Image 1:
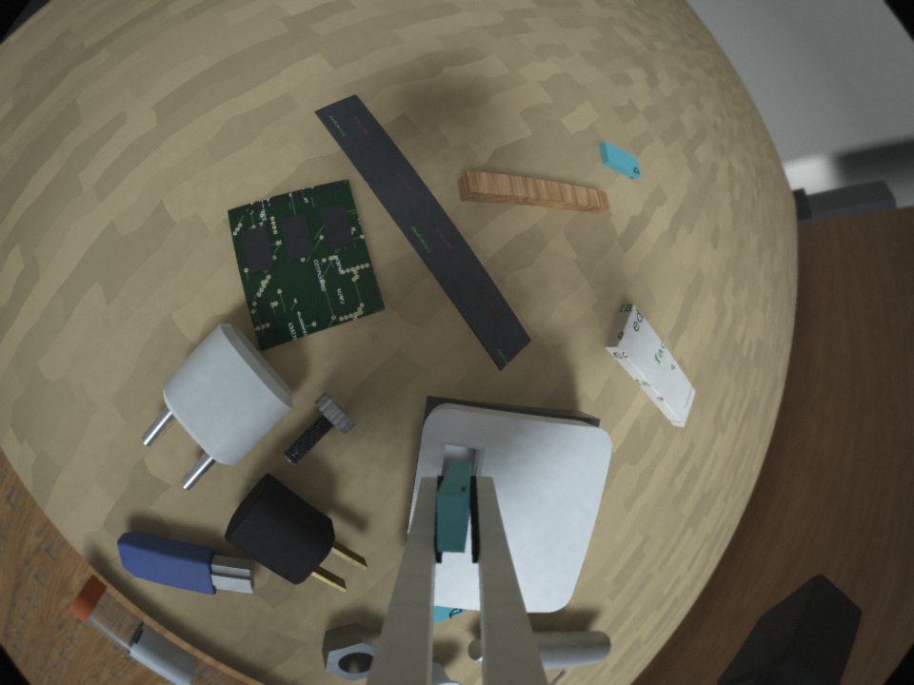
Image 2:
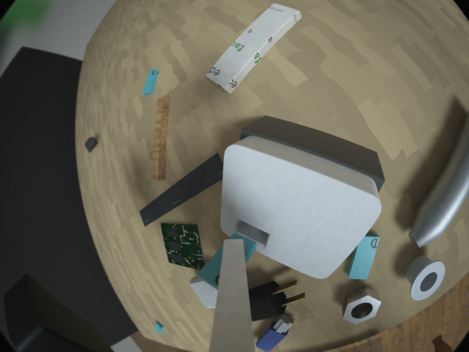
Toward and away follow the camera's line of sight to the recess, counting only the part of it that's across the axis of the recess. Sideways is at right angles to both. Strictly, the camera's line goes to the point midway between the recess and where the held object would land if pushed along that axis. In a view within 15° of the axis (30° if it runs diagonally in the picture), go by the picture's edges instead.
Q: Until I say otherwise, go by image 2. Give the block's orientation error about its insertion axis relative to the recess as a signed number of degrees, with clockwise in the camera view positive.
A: -8.9°

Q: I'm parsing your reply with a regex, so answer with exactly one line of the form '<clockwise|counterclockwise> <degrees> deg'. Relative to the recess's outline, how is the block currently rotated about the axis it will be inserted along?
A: counterclockwise 8.9 deg

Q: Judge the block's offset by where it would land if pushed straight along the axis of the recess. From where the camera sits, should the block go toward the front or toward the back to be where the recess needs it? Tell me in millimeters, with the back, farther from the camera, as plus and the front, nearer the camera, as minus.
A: +0.8 mm

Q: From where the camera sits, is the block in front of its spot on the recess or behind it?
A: in front

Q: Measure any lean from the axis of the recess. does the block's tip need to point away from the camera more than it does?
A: yes

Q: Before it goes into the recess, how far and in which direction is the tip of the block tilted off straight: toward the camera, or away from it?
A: 5.3° toward the camera

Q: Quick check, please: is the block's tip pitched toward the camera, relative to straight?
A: Yes
